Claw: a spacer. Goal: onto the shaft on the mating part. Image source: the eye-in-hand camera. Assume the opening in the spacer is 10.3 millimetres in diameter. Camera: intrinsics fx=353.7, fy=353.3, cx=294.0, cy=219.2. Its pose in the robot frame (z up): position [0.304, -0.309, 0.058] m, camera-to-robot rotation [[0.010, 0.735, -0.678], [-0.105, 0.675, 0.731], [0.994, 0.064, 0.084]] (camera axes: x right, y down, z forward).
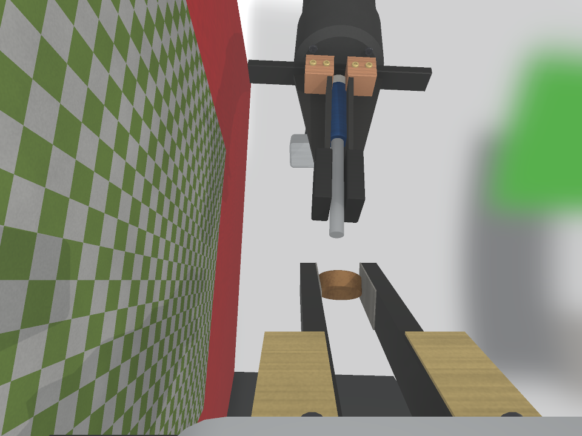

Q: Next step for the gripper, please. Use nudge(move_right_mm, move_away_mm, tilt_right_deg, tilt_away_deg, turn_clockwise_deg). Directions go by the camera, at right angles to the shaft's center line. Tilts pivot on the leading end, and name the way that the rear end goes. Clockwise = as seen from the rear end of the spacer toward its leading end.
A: nudge(-1.3, 2.0, 0, 0, 0)

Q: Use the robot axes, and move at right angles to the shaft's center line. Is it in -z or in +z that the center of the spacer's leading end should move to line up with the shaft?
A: -z

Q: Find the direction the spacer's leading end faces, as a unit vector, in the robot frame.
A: [-0.97, -0.24, 0.05]

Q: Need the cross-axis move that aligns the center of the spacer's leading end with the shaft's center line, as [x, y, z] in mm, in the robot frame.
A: [-0.6, 2.2, -0.9]

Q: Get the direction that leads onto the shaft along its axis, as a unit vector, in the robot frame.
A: [-0.97, -0.24, 0.05]

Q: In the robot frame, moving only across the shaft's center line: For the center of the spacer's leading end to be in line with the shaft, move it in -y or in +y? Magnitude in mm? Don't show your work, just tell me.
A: 2.2 mm +y

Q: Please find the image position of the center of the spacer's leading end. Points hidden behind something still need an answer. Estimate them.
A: (339, 277)

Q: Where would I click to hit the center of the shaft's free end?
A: (336, 234)

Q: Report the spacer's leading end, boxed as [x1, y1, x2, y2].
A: [317, 269, 361, 285]

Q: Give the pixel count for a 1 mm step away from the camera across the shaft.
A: 0.9

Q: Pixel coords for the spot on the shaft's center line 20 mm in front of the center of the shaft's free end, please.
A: (336, 273)

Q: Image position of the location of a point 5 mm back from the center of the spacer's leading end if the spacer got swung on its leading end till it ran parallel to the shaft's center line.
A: (339, 288)

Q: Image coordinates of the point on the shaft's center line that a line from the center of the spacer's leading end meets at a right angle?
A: (336, 279)

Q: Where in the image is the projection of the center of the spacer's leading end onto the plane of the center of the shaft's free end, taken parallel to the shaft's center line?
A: (339, 233)

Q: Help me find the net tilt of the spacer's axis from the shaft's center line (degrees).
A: 0.0
